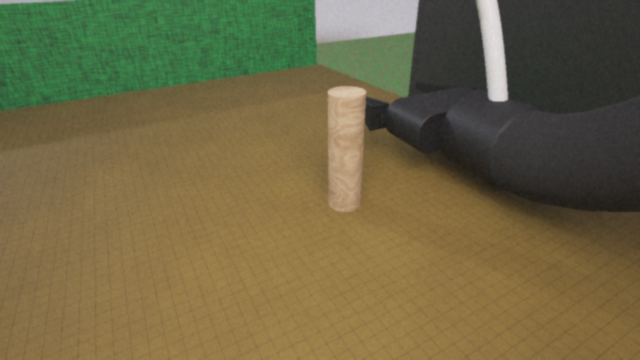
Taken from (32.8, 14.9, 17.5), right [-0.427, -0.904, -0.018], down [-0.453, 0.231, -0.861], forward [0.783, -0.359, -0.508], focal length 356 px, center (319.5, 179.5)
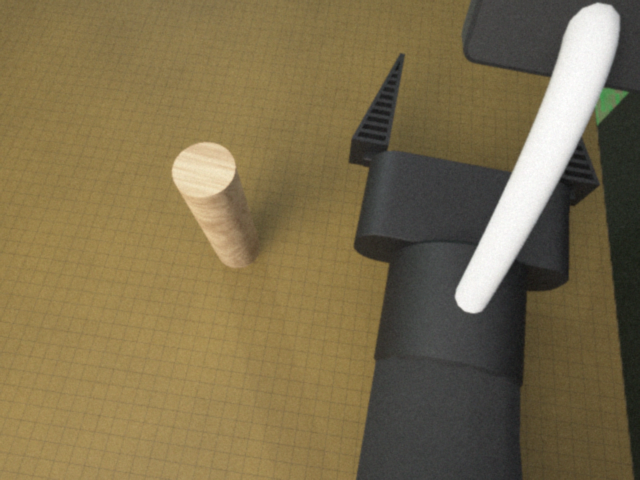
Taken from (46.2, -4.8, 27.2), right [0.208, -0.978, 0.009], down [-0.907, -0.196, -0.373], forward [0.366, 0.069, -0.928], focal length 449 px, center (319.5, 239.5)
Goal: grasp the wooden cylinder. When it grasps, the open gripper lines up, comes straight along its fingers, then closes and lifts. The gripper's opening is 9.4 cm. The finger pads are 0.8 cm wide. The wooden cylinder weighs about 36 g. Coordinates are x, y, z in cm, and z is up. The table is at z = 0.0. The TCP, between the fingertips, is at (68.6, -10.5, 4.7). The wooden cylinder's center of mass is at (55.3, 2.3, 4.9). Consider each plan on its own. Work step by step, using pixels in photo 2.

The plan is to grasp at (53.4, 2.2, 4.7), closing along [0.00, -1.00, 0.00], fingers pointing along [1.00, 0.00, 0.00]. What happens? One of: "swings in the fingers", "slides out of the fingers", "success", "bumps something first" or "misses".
Open fingertips: (133, 230) and (302, 266)
Their height above the table: 4.7 cm
Way in: clear.
Between the pads: nothing. They close 0.5 cm short of it.
Answer: misses

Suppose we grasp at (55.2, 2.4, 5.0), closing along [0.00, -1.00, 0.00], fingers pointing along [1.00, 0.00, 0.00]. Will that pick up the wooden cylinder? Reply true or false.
Open fingertips: (139, 199) and (305, 233)
Their height above the table: 5.0 cm
Way in: clear.
The fingers overlap it by 1.3 cm from their tips.
Width at the pads: 2.7 cm
Once gripped, the pads press on it about 5° from head-on.
Weight: about 36 g
Center of mass: (224, 215)
The pads can hold that.
Answer: true

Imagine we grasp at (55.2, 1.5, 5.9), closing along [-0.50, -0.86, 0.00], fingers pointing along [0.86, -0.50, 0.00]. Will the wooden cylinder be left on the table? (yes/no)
Open fingertips: (174, 160) and (299, 270)
Their height above the table: 5.9 cm
Way in: clear.
The fingers overlap it by 1.6 cm from their tips.
Width at the pads: 2.8 cm
Once gripped, the pads press on it about 5° from head-on.
Weight: about 36 g
Center of mass: (224, 215)
The pads can hold that.
Answer: no

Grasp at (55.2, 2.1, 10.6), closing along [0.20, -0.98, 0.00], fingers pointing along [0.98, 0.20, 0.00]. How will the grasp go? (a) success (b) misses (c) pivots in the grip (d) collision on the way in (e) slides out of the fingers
Open fingertips: (91, 161) and (313, 164)
Their height above the table: 10.6 cm
Way in: clear.
Between the pads: nothing. They close 0.5 cm to the side of it.
Answer: b

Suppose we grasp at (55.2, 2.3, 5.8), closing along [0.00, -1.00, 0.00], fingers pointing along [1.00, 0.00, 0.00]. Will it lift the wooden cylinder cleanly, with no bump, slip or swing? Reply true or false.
Open fingertips: (136, 192) and (308, 227)
Their height above the table: 5.8 cm
Way in: clear.
The fingers overlap it by 1.3 cm from their tips.
Width at the pads: 2.7 cm
Once gripped, the pads press on it about 5° from head-on.
Weight: about 36 g
Center of mass: (224, 215)
The pads can hold that.
Answer: true
